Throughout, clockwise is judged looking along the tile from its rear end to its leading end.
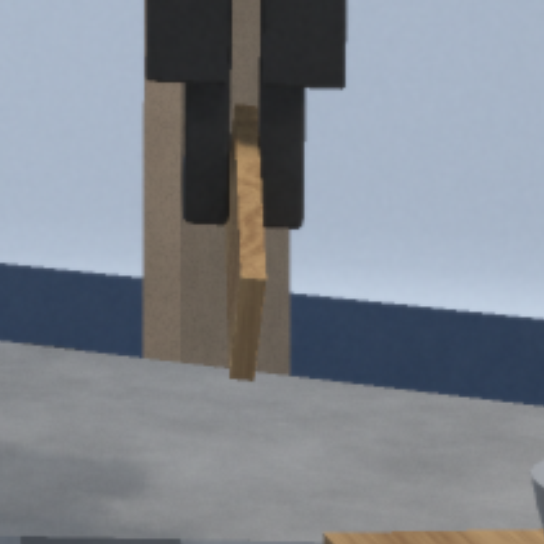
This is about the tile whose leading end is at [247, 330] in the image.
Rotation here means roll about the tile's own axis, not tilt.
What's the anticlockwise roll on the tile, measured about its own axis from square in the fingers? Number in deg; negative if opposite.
+5
